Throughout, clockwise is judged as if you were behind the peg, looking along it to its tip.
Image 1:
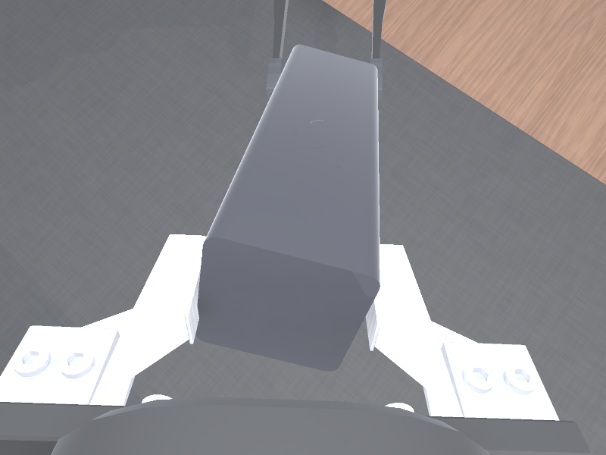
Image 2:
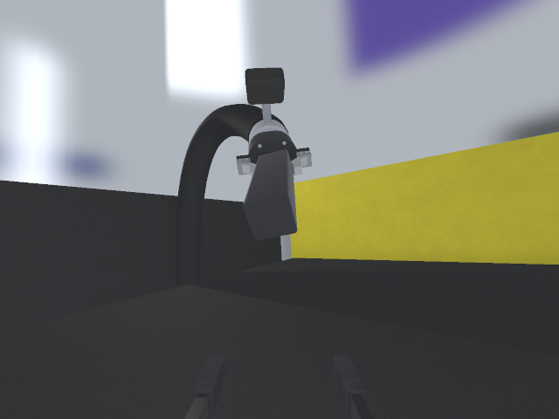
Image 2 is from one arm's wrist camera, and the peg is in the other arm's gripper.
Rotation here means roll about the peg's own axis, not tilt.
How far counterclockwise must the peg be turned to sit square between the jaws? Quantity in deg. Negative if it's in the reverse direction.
+9
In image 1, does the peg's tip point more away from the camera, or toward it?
away
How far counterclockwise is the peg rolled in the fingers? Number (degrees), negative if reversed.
-9
